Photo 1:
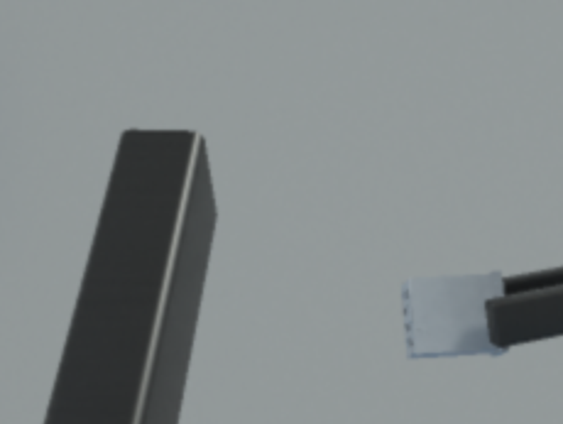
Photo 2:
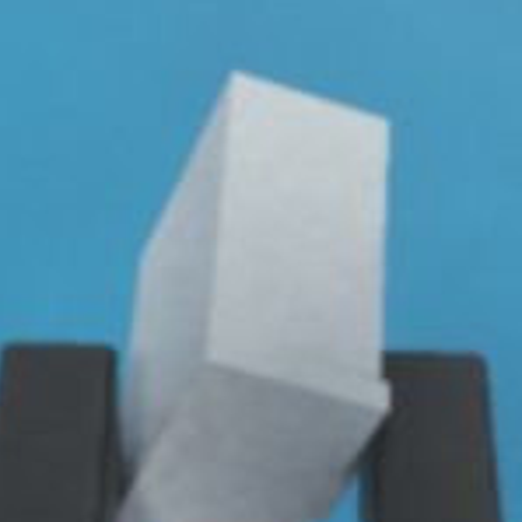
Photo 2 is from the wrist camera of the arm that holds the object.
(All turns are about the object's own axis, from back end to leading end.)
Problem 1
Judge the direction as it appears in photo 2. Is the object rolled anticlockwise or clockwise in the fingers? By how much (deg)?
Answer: Clockwise, 19 degrees

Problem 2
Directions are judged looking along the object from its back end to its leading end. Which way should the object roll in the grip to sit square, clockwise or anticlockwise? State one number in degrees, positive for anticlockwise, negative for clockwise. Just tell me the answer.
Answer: 19

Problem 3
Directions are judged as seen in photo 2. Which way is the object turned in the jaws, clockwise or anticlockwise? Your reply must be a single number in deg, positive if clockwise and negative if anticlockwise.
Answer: 19

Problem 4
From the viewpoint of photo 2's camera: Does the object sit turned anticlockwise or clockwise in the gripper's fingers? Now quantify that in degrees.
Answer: Clockwise, 19 degrees
